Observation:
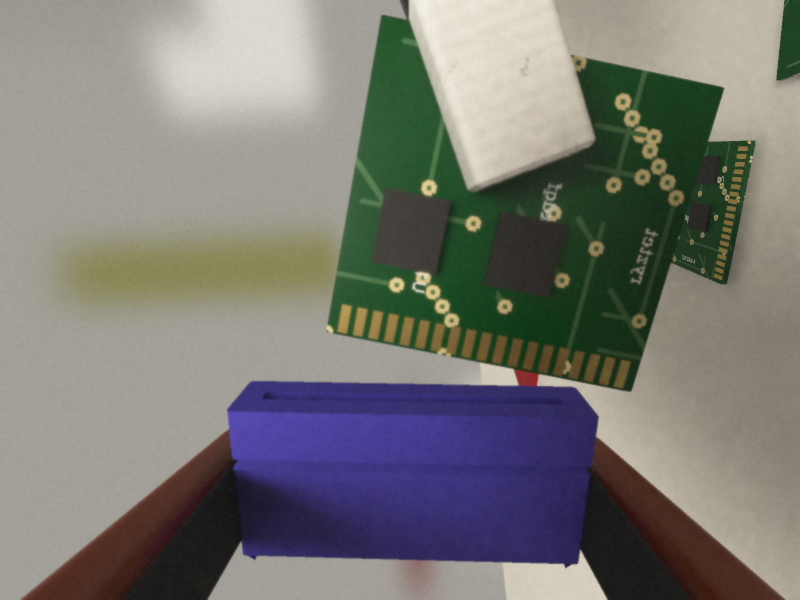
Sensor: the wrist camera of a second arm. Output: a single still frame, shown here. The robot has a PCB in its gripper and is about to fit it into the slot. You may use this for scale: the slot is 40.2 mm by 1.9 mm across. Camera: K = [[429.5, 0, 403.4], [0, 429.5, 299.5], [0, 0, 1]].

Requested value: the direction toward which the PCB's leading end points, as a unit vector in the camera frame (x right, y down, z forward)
[-0.20, 0.97, 0.17]
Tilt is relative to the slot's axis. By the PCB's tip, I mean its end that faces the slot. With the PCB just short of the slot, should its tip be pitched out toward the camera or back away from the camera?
Back away from the camera
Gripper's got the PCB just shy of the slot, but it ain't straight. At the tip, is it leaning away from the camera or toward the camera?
Toward
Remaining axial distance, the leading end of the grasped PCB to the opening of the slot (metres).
0.0059 m
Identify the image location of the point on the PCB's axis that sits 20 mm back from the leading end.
(515, 205)
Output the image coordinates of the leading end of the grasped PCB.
(478, 360)
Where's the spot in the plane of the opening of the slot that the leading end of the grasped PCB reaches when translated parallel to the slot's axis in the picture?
(476, 402)
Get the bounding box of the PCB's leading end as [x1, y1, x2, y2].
[326, 329, 630, 392]
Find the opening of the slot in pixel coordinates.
(411, 398)
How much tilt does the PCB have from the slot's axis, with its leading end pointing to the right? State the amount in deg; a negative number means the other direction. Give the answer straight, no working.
-10
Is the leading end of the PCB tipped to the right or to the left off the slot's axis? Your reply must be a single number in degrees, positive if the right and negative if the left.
-10
